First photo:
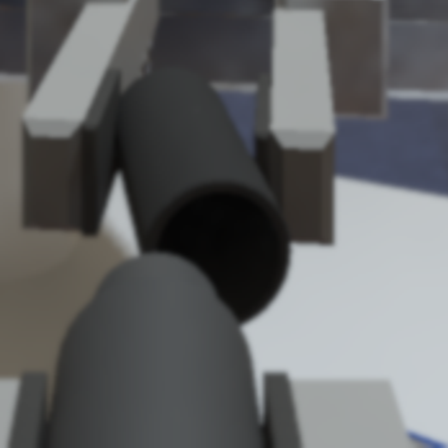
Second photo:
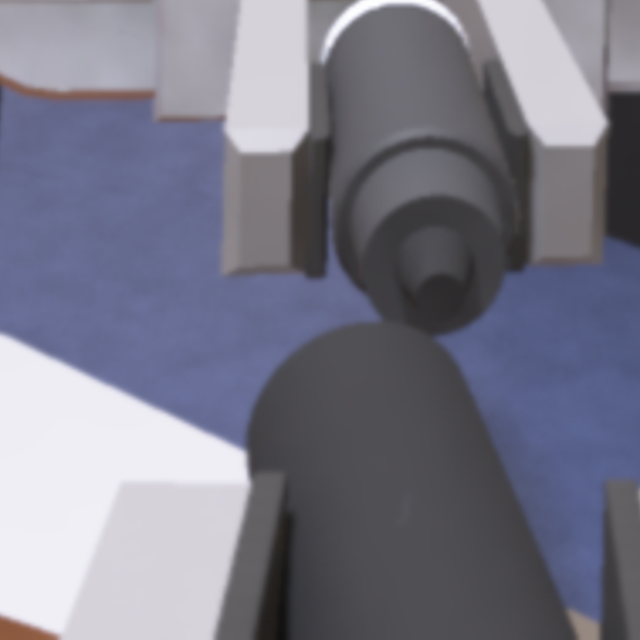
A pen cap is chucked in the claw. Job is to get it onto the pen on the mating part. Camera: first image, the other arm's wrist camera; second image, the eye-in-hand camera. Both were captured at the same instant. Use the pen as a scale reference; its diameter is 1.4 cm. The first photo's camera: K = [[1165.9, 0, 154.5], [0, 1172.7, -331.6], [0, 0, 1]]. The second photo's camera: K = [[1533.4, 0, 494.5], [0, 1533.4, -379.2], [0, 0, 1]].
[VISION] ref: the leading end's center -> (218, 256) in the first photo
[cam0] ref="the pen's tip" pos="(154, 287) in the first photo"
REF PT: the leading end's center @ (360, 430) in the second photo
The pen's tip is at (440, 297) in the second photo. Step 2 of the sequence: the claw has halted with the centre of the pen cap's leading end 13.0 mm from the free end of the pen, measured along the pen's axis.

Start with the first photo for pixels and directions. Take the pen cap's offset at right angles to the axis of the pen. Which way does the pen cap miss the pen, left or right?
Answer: right
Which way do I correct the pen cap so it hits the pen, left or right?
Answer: left
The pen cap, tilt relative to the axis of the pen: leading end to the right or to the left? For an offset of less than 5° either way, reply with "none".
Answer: Right
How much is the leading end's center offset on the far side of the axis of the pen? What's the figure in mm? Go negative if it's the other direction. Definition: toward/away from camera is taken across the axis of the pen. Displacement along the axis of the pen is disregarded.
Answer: 3.8
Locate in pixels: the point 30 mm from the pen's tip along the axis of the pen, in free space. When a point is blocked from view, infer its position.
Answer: (154, 161)
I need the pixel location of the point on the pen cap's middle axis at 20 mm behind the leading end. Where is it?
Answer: (189, 181)
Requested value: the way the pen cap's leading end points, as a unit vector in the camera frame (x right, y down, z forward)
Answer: [0.13, -0.02, -0.99]
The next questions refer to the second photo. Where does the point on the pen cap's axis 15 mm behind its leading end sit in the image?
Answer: (399, 563)
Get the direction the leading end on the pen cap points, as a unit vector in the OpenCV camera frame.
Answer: [-0.26, -0.06, 0.96]
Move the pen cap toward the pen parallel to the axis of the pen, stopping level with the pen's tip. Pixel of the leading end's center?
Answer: (353, 341)
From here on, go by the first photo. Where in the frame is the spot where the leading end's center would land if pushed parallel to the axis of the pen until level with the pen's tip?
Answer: (225, 321)
